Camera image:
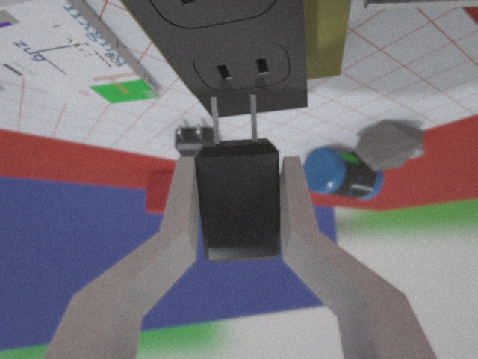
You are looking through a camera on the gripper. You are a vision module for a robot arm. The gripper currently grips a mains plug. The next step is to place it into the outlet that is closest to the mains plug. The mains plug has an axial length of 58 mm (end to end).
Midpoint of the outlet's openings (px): (242, 69)
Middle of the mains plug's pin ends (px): (233, 94)
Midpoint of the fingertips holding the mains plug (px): (239, 176)
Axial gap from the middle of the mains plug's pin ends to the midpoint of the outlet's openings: 6.7 mm
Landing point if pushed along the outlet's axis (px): (233, 76)
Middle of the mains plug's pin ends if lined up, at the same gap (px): (243, 88)
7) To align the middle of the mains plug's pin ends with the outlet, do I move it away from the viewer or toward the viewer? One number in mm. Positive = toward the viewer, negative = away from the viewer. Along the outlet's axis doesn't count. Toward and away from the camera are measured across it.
3.6
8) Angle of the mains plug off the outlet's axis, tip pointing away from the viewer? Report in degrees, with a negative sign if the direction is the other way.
-31
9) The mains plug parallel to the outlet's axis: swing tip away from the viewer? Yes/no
Yes
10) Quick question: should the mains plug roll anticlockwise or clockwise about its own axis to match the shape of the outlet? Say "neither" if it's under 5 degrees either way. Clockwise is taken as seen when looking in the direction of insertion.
Anticlockwise
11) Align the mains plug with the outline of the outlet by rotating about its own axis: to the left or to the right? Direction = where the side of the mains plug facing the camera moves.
Left
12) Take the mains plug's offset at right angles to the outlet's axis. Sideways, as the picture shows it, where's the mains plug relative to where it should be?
Too far left
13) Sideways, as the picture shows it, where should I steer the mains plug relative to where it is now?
Further right
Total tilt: 31 degrees
